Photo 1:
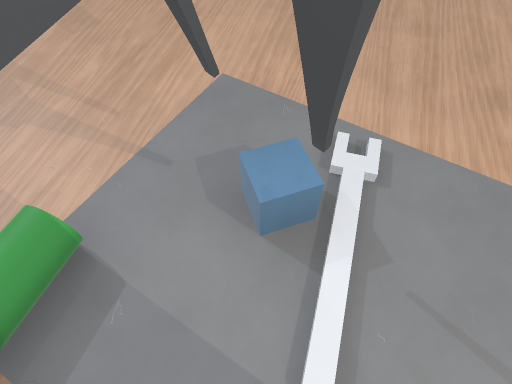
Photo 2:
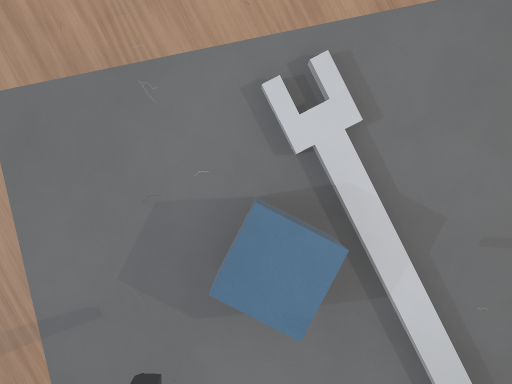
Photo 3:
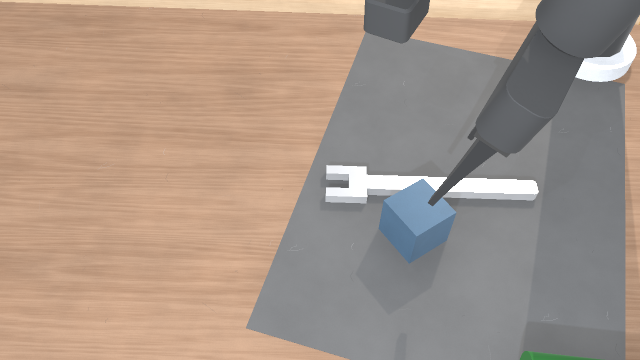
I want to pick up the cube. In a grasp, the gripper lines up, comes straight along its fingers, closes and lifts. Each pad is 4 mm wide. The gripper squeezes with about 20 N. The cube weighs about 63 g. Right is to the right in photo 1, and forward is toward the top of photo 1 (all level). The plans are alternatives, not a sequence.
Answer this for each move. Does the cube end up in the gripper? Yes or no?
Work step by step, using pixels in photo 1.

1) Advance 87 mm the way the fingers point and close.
Open fingertips: [252, 159] and [321, 213]
Their height above the table: 16 mm
Way in: clear.
The fingers overlap it by 27 mm from their tips.
Width at the pads: 49 mm
Once gripped, the pads press on it about 15° from head-on.
Weight: about 63 g
Center of mass: [278, 187]
The pads can hold that.
Answer: Yes

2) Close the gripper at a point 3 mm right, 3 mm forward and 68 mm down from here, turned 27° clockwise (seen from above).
Open fingertips: [252, 149] and [285, 229]
Their height above the table: 32 mm
Way in: clear.
The fingers overlap it by 10 mm from their tips.
Width at the pads: 41 mm
Once gripped, the pads press on it head-on.
Weight: about 63 g
Center of mass: [278, 187]
The pads can hold that.
Answer: Yes
